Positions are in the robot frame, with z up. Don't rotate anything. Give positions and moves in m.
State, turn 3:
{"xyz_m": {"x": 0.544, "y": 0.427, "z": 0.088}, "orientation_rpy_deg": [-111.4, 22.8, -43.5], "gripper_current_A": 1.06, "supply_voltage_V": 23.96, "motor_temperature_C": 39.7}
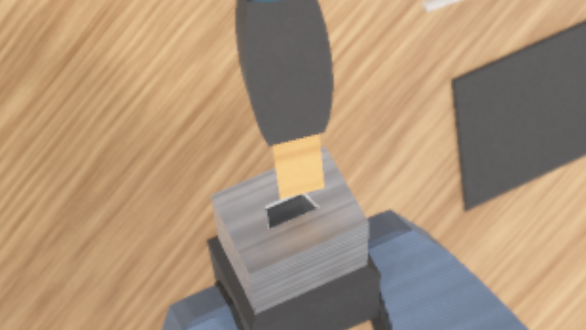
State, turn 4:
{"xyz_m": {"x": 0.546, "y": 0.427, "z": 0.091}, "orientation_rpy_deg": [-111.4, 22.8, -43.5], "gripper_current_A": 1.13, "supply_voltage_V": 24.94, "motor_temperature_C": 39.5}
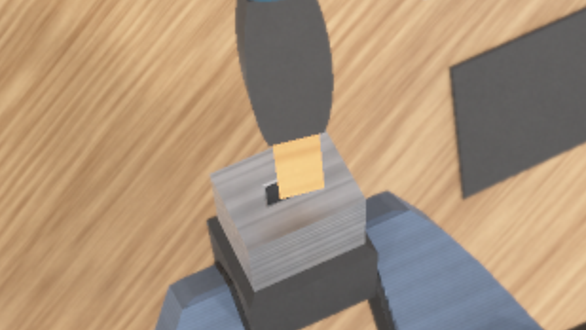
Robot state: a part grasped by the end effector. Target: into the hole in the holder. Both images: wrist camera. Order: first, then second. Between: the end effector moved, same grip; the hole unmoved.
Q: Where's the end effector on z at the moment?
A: 0.091
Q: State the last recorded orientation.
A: [-111.4, 22.8, -43.5]
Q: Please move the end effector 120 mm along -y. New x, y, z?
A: {"x": 0.546, "y": 0.307, "z": 0.091}
